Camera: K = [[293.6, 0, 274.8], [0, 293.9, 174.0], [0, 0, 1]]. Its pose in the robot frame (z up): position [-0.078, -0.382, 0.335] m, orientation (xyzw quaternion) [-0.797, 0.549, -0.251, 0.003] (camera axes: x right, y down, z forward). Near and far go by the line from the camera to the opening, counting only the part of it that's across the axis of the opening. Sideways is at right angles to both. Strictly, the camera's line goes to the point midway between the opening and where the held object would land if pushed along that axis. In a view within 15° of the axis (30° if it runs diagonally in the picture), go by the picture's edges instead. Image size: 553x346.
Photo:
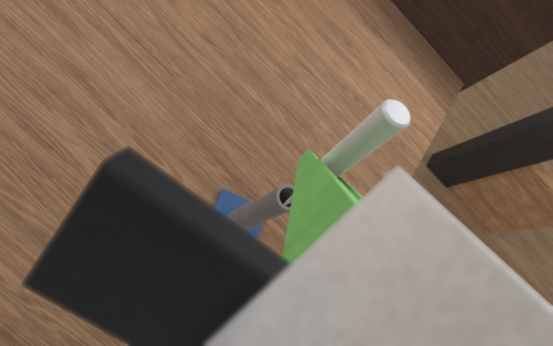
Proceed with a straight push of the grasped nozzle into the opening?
No. Swing the grasped nozzle's rear end 7° down in the image, pivoting on its leading end. Shift the grasped nozzle 4 mm up in the image and 10 mm away from the camera. Then guide it straight in.

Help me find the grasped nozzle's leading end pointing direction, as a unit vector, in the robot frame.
[-0.09, -0.09, -0.99]

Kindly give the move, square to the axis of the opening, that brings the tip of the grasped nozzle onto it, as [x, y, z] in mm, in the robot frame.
[9.7, -4.4, 0.0]

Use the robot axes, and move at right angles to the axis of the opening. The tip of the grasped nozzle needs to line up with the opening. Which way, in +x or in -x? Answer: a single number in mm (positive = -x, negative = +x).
-10

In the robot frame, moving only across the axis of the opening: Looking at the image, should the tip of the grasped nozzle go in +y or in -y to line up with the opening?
-y

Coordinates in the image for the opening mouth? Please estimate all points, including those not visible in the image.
(288, 197)

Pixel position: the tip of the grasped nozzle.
(283, 205)

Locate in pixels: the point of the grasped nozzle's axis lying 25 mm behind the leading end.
(298, 193)

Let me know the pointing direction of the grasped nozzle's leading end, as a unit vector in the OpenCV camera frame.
[-0.34, 0.39, 0.86]

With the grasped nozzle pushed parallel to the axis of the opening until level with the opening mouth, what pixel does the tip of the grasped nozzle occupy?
(279, 207)

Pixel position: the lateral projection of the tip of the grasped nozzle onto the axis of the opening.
(292, 195)

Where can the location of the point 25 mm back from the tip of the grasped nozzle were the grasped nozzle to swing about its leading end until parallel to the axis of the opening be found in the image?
(300, 197)
